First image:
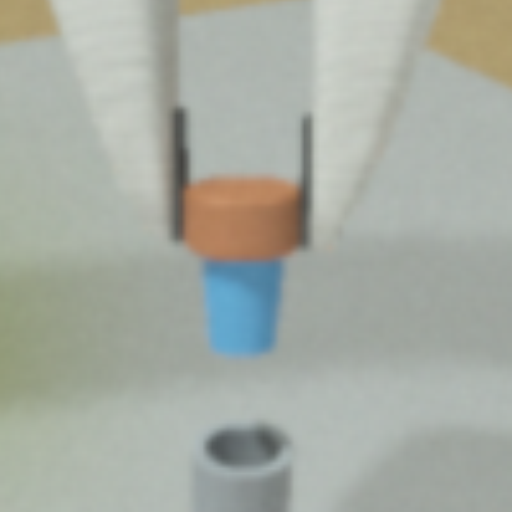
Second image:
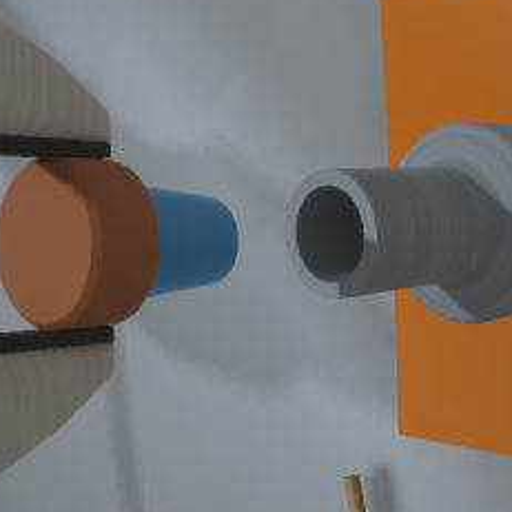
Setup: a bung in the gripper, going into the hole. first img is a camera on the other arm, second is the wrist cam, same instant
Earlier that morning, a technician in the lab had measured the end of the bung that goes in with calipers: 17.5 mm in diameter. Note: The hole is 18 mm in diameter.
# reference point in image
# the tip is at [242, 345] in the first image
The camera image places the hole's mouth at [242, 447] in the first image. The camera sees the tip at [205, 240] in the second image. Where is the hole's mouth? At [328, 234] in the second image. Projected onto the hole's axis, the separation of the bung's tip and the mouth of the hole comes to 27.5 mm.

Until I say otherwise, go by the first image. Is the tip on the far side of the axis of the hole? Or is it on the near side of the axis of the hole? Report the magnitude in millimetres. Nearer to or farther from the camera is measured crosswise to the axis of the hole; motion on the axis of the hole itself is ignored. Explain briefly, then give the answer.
The first image: tip at [242, 345], hole at [242, 447]
The second image: tip at [205, 240], hole at [328, 234]
Let g be the gap along the axis, d the offset away from the first image's camera, and s the offset to the right in the first image
s ≈ -0.8 mm
In the first image it looks 22.4 mm out along the axis: 0.83 g + 0.56 d = 22.4
In the second image it looks 20.3 mm out along the axis: 0.72 g - 0.69 d - 0.09 s = 20.3
Solving: g = 27.4 mm, d = -0.7 mm
=> 0.7 mm to the near side
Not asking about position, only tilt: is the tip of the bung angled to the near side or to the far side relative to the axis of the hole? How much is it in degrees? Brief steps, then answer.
If it were straight, the bung would be seen about 60° from end-on
It's seen about 71° from end-on
Its back end leans 71 - 60 = 11° to the far side, so its tip points to the near side
=> 11° to the near side
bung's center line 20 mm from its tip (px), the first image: [243, 254]
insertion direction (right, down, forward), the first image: [-0.02, 0.76, 0.65]
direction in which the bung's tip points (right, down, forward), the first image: [0.00, 0.87, 0.50]
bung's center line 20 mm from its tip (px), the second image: [114, 242]
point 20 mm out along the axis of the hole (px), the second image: [243, 241]
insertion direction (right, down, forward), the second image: [0.74, -0.06, 0.67]
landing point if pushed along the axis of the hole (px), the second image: [325, 230]
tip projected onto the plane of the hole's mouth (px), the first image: [239, 448]
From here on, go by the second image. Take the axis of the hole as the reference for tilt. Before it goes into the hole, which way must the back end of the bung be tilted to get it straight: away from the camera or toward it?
The back end must be tilted 10° away from the camera.
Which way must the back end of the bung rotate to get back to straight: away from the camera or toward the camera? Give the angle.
Away from the camera, 10°
